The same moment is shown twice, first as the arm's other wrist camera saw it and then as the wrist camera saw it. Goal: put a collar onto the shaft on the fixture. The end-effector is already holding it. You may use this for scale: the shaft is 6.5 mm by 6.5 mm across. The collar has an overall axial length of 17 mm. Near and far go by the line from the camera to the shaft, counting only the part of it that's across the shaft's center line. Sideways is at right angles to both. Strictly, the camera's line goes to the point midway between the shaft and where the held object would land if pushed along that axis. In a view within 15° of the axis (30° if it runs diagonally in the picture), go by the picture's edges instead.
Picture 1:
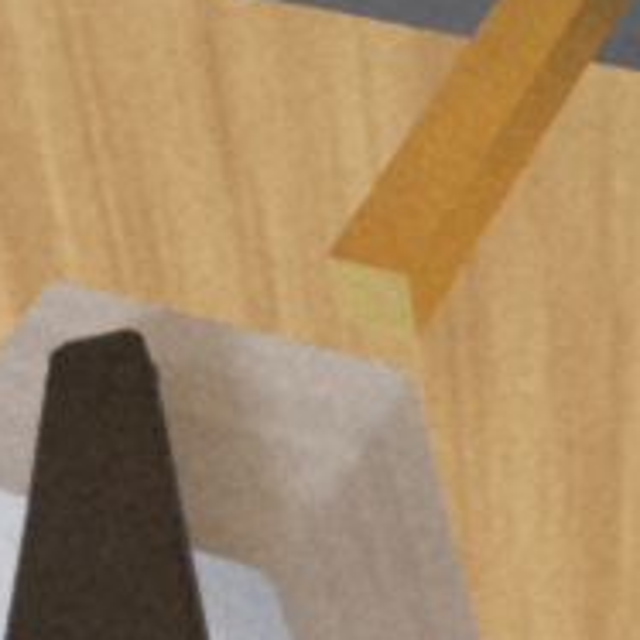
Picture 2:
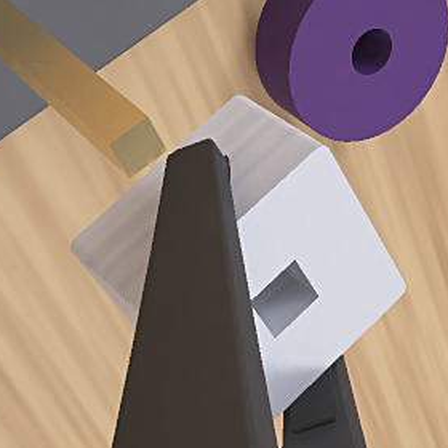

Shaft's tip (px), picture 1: (371, 298)
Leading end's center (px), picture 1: (269, 468)
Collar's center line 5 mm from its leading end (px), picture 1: (231, 521)
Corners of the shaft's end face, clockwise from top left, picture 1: (325, 256), (406, 276), (417, 340), (338, 320)
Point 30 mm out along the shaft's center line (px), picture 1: (174, 605)
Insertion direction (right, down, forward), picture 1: [0.44, -0.71, 0.54]
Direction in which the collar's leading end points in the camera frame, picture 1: [0.49, -0.70, 0.52]
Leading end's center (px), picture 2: (205, 238)
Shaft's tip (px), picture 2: (138, 147)
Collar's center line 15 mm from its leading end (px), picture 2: (273, 290)
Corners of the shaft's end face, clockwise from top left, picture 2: (108, 144), (148, 116), (167, 150), (129, 178)
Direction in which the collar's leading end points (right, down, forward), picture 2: [-0.60, -0.40, 0.69]
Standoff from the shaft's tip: 20 mm
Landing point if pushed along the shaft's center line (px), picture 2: (135, 174)
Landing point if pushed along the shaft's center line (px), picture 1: (394, 274)
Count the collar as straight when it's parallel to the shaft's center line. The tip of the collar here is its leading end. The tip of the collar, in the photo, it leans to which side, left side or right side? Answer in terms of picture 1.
right
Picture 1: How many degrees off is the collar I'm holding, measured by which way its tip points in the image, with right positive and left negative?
3°
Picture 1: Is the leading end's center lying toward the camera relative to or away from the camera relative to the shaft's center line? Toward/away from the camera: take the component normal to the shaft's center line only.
Toward
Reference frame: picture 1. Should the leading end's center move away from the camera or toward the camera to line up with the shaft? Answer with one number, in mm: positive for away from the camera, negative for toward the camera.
4
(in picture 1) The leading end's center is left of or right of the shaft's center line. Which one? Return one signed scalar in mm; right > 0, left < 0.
0
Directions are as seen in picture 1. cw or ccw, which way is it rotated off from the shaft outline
ccw
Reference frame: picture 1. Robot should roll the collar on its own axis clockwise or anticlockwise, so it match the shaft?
clockwise
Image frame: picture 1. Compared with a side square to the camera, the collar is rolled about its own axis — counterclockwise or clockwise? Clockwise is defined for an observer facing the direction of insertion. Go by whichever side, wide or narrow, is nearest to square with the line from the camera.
Counterclockwise
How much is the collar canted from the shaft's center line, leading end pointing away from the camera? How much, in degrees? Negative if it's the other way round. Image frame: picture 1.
-2
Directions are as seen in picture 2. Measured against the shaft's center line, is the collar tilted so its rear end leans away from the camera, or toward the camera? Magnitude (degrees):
Away, 1°
